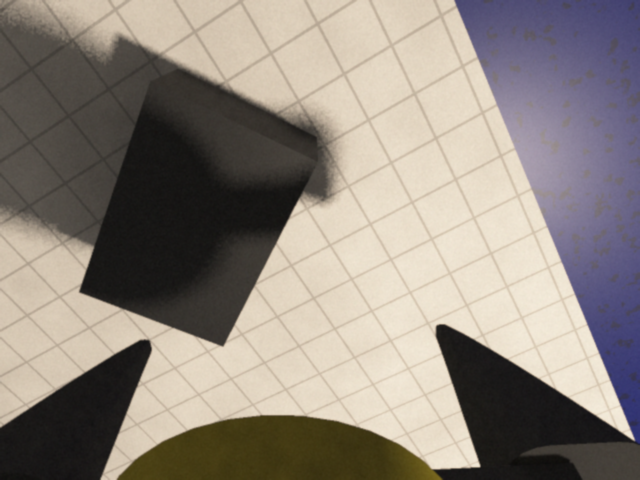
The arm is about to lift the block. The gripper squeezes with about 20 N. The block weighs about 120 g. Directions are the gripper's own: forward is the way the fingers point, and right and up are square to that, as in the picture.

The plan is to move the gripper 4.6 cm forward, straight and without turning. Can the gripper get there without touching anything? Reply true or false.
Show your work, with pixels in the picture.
Path of the gripper's tip: [293, 337] to [297, 261]
Height above the table: 6.3 cm to 1.7 cm
After 3.1 cm, a finger hits the block at [173, 283].
Answer: false
